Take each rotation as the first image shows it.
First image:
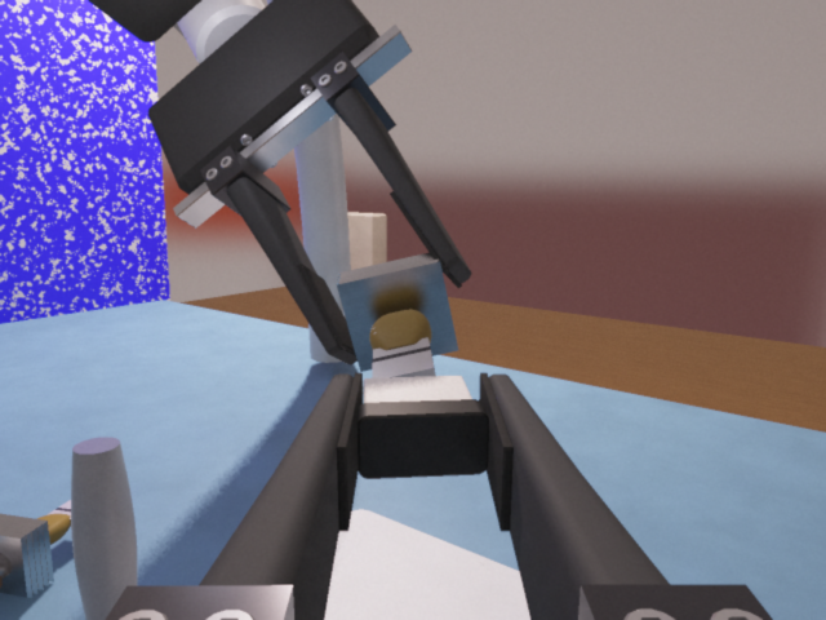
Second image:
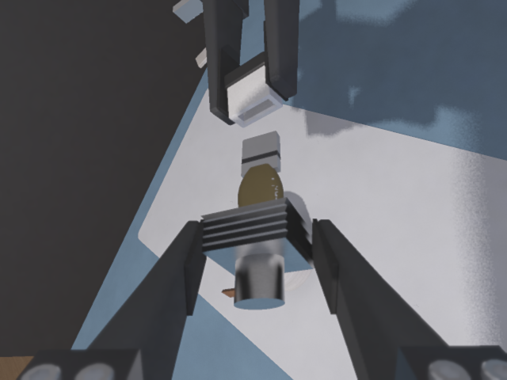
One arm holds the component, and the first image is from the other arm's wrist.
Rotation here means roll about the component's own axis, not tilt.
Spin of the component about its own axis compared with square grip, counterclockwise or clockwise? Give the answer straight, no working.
Clockwise
